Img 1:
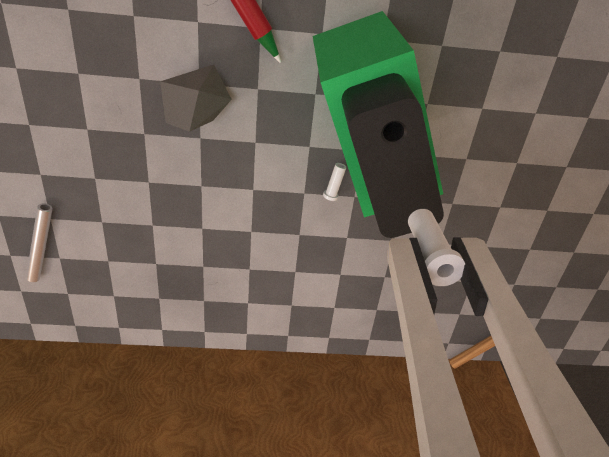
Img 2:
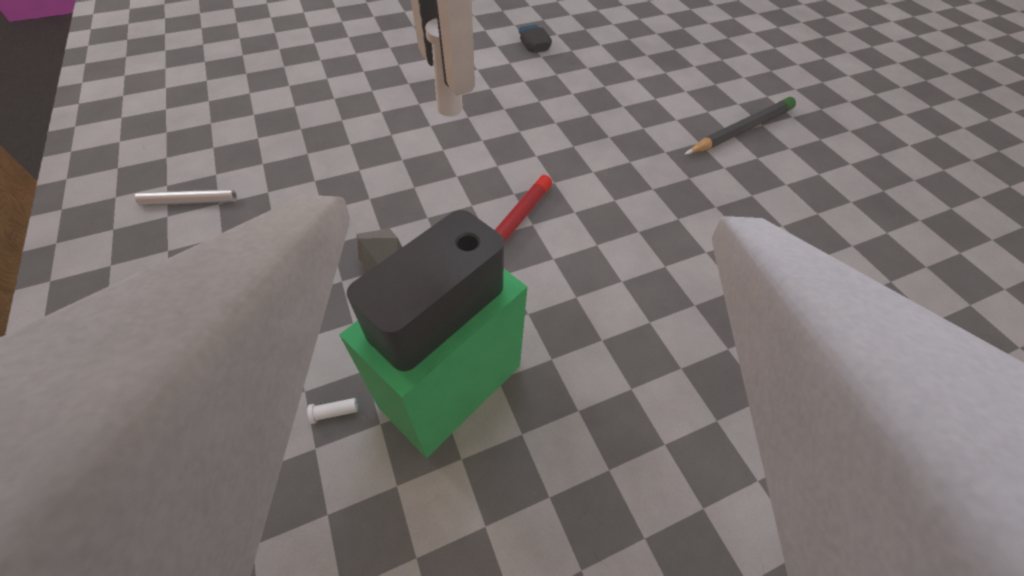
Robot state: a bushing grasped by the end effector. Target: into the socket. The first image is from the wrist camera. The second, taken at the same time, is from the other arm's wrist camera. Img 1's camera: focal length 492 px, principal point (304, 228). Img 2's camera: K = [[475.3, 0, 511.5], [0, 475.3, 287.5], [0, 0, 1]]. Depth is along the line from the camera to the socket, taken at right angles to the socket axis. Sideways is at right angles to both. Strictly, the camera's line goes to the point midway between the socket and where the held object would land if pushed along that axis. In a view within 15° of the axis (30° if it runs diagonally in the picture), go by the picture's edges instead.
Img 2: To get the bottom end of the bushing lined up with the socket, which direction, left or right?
Right
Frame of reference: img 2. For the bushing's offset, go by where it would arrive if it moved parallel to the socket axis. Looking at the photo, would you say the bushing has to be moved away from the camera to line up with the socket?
No
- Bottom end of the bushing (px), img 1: (420, 219)
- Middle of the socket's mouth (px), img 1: (394, 132)
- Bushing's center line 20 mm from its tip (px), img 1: (443, 267)
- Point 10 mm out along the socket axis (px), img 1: (399, 145)
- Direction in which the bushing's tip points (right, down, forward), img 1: [-0.06, -0.55, 0.83]
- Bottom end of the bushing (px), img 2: (449, 108)
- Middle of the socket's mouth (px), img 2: (467, 241)
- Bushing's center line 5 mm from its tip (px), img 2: (448, 91)
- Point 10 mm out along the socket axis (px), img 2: (466, 222)
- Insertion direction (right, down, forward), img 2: [-0.03, 0.58, 0.81]
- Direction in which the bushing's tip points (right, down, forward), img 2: [-0.06, 0.56, 0.82]
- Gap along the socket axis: 5.19 cm
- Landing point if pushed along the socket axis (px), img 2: (461, 238)
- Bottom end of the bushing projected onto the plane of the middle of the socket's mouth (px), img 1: (387, 136)
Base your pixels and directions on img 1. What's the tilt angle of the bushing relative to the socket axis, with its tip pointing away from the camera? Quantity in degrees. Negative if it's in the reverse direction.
0
